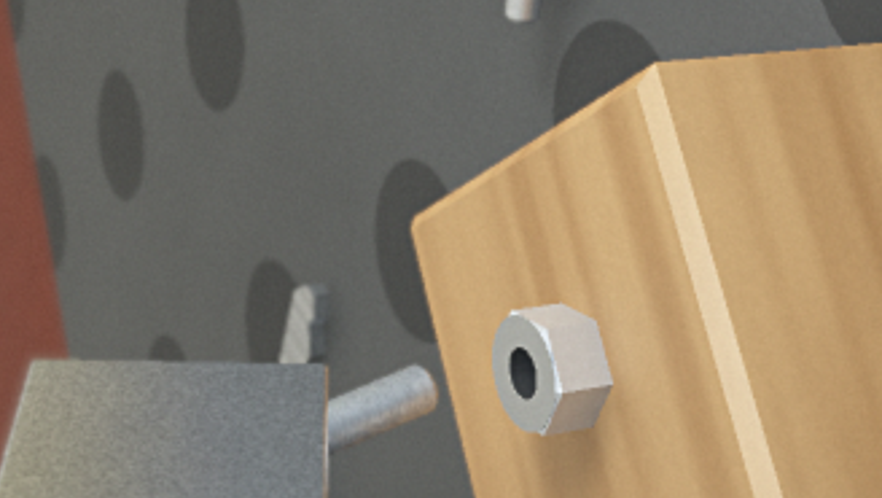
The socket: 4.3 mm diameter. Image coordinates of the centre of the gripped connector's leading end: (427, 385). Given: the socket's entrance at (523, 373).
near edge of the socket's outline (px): (536, 371)
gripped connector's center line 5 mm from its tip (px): (378, 406)
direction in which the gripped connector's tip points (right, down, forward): [0.84, -0.23, 0.49]
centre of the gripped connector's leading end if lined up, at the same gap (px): (447, 385)
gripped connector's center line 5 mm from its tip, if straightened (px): (374, 394)
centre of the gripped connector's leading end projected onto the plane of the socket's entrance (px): (502, 373)
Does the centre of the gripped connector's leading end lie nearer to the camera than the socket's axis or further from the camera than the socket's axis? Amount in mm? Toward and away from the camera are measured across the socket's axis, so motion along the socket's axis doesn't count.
3 mm further
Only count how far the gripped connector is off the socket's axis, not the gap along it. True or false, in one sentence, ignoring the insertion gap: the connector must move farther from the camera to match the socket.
False, it must not move farther from the camera.
